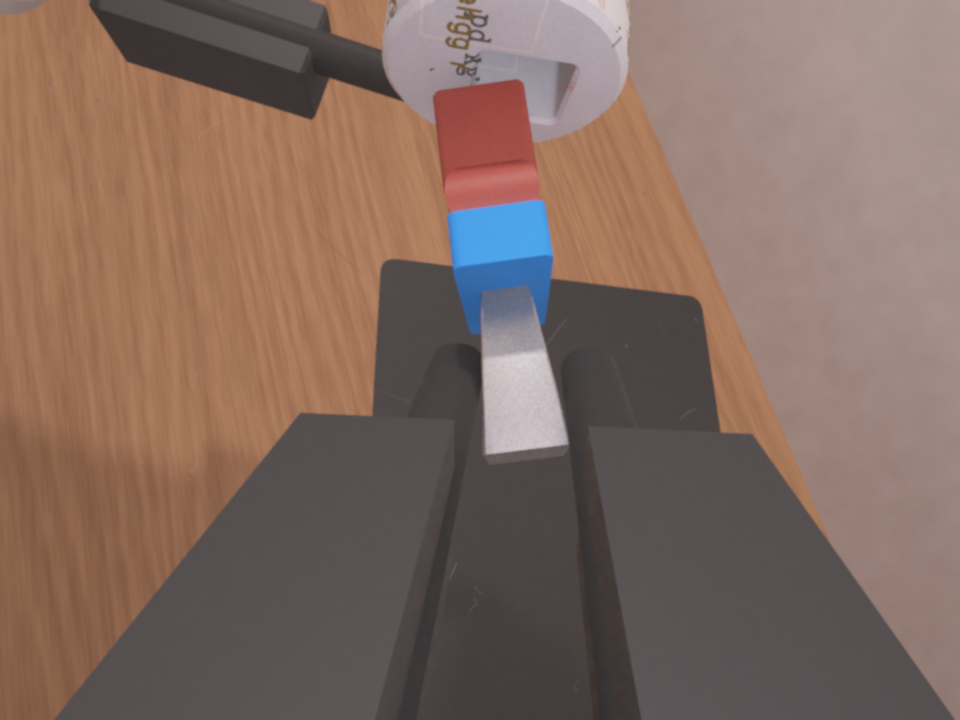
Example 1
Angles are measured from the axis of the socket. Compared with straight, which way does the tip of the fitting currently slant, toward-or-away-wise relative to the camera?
Away from the camera
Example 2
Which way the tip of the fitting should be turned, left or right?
It should be turned to the right.
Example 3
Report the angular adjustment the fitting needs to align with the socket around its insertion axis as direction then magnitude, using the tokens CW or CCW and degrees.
CW 11
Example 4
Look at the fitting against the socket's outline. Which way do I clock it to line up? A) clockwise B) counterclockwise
A
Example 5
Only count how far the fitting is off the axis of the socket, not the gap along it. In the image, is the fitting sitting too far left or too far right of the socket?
Left
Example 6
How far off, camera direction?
3.0 mm too far from the camera.
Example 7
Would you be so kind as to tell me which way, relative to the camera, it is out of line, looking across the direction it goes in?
Away from the camera
